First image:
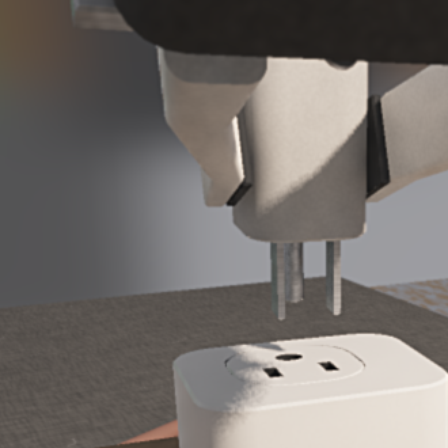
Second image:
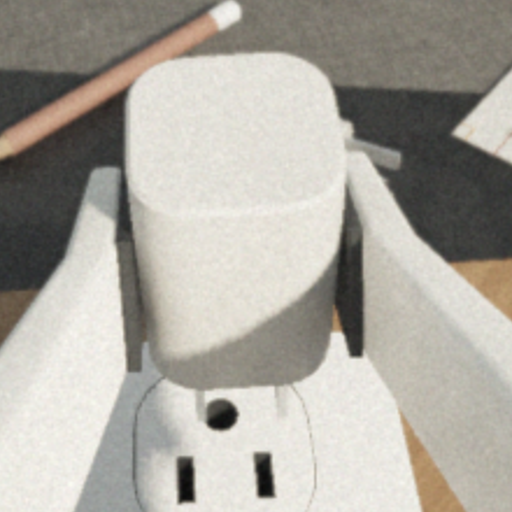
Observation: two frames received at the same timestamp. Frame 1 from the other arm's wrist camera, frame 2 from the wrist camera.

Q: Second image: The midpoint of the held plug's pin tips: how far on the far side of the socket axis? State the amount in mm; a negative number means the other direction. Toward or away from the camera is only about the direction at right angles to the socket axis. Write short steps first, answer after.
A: The second image: lower end at (237, 371), socket at (222, 447)
The first image: lower end at (300, 306), socket at (295, 363)
Let g be the gap along the axis, d the offset away from the second image's camera, and s the offset to the right in the second image
s ≈ 2.9 mm
In the second image it looks 11.1 mm out along the axis: 0.51 g + 0.86 d - 0.01 s = 11.1
In the first image it looks 13.3 mm out along the axis: 0.96 g + 0.27 d + 0.06 s = 13.3
Solving: g = 12.0 mm, d = 5.8 mm
Final answer: +5.8
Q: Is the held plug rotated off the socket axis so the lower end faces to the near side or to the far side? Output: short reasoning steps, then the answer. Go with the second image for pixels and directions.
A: Lower end at (237, 371)
50 mm back along its center line: (233, 175)
If it were straight, that would be at (230, 149)
The difference has a component of 24.7 px to the near side
At about 5.34 px/mm, that's 24.7 / 5.34 = 4.6 mm
Its rear end leans asin(4.6 / 50) = 5° that way, so its lower end points to the far side
Final answer: Far side
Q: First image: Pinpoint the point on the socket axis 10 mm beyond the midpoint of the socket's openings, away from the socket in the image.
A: (293, 321)
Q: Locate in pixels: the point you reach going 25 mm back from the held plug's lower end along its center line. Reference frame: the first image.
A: (298, 201)
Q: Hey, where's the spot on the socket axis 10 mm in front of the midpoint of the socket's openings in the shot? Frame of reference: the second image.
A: (221, 412)
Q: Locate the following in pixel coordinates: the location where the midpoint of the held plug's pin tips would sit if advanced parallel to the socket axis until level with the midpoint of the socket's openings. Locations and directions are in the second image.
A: (238, 414)
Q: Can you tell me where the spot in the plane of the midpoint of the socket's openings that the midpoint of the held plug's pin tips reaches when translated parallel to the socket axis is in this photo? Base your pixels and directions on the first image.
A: (302, 355)
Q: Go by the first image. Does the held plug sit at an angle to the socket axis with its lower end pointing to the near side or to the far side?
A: Far side
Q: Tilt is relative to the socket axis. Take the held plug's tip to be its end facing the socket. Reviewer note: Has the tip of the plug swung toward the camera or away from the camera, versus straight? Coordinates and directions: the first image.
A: The tip has swung 5° away from the camera.
